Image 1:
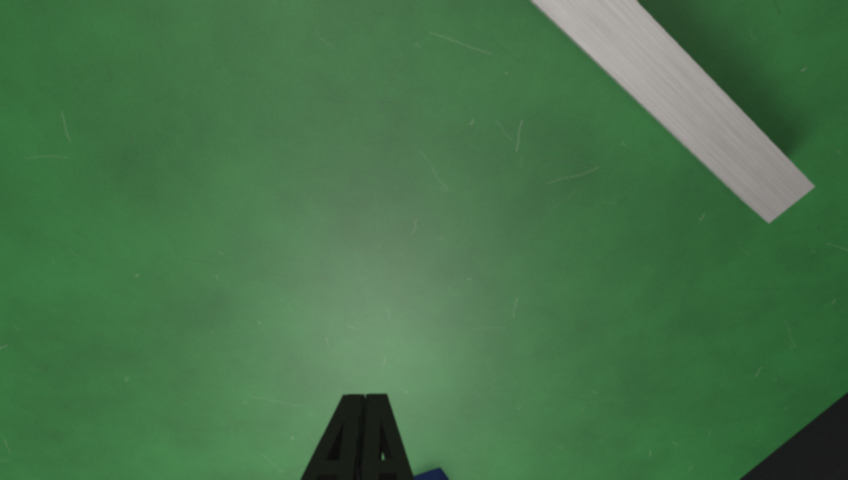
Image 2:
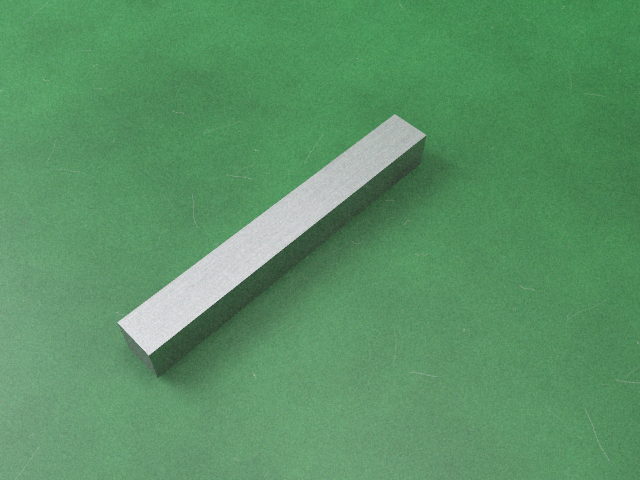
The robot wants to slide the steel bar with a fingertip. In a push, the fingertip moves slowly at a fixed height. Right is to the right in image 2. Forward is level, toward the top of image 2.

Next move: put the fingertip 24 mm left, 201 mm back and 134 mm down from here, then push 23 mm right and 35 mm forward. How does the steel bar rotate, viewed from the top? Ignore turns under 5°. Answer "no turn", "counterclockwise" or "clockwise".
no turn

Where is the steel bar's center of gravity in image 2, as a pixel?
(288, 233)
